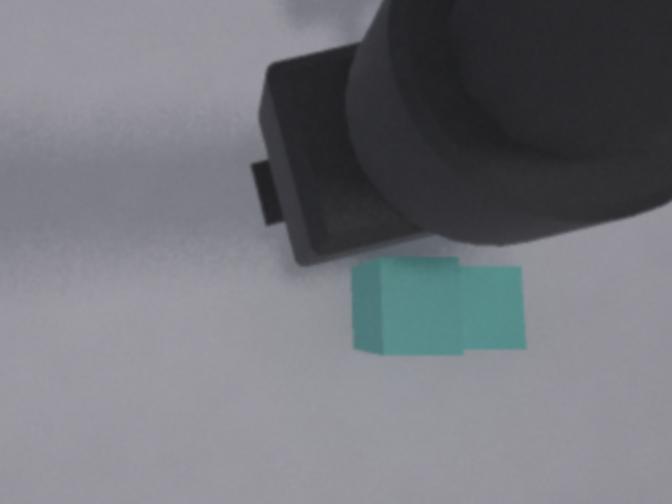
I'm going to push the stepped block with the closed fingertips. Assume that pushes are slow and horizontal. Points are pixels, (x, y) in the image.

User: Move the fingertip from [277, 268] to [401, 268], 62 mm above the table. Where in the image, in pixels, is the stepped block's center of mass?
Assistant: [416, 307]

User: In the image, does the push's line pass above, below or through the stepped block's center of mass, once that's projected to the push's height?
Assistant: Above it

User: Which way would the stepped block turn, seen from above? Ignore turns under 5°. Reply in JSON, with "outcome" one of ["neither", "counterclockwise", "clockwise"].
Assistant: {"outcome": "clockwise"}
